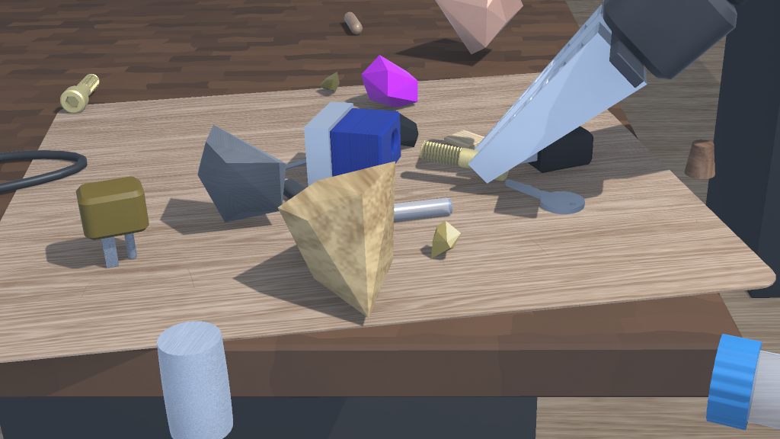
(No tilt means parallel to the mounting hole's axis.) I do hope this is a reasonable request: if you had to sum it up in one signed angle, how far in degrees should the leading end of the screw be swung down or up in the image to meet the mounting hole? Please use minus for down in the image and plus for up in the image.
-6°
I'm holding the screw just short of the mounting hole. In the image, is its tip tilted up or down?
Up
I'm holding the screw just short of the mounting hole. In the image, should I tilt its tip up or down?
Down
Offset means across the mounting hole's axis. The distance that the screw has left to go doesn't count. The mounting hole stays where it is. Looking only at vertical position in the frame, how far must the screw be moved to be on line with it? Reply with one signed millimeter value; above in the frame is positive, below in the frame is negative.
+3.8 mm
